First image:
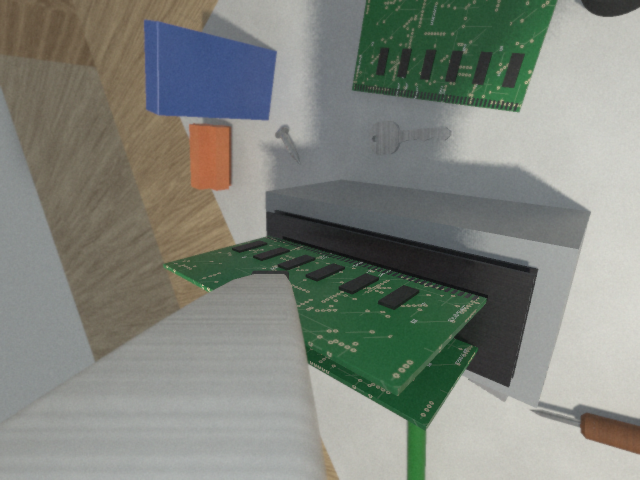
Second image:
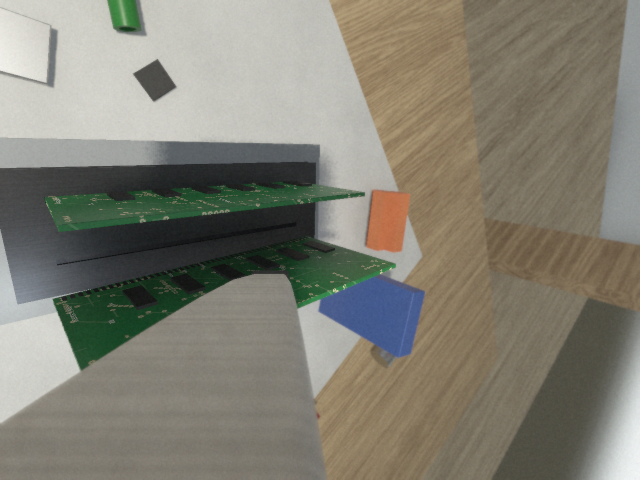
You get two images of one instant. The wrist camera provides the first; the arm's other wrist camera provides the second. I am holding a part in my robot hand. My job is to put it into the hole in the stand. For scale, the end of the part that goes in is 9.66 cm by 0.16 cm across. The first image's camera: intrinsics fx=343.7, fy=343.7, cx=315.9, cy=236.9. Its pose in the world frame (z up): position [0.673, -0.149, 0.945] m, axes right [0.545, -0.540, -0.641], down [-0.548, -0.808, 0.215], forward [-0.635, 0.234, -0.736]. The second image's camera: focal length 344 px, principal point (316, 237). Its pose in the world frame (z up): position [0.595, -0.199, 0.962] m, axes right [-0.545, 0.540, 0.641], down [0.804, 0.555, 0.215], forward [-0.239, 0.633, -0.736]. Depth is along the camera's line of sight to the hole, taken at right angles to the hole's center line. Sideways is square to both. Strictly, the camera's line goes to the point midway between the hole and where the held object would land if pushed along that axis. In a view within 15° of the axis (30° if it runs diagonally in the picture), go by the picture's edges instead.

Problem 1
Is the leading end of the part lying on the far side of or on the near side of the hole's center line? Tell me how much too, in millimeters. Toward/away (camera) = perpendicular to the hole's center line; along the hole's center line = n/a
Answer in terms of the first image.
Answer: 6 mm to the near side
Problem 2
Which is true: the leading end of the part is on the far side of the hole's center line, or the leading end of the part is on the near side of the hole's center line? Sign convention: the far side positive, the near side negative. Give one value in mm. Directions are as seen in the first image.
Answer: -6
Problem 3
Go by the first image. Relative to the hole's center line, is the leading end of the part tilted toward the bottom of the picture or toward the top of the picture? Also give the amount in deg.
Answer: 1° down
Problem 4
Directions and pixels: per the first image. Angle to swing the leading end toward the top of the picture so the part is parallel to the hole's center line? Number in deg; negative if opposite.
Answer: 1
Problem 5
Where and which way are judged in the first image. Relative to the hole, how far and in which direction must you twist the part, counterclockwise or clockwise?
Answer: Twist it 2° clockwise.
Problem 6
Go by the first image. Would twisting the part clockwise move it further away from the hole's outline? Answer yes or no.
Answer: No
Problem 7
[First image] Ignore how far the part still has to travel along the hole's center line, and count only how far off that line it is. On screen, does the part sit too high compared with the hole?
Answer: Yes
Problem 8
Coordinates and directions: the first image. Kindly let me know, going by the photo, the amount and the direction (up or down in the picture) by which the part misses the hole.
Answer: Up, 2 mm
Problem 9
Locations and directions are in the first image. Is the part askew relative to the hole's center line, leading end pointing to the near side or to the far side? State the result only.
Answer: Near side
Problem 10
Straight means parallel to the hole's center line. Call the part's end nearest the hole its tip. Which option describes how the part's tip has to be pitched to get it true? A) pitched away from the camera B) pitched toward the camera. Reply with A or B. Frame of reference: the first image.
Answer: A
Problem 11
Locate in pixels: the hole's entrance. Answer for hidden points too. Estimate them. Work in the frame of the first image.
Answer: (364, 261)
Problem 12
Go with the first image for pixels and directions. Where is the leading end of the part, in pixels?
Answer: (352, 261)
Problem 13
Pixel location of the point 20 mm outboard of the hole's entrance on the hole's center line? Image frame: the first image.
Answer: (335, 275)
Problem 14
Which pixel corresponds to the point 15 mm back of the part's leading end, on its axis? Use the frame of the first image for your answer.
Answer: (326, 272)
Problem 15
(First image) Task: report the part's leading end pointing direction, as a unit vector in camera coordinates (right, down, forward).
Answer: [0.68, -0.21, 0.71]
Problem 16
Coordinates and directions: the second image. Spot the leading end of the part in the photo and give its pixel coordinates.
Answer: (209, 261)
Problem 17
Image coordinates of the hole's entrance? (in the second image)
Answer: (202, 239)
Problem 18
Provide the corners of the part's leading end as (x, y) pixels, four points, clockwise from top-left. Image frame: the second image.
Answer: (62, 295), (301, 236), (301, 240), (63, 300)
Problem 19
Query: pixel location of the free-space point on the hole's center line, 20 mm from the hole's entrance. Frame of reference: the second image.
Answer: (223, 251)
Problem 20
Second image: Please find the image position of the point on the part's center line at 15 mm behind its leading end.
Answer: (229, 272)
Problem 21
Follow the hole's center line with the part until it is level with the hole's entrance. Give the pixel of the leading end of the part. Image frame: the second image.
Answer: (195, 252)
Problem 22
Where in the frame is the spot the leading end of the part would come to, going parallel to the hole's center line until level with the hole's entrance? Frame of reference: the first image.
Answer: (371, 252)
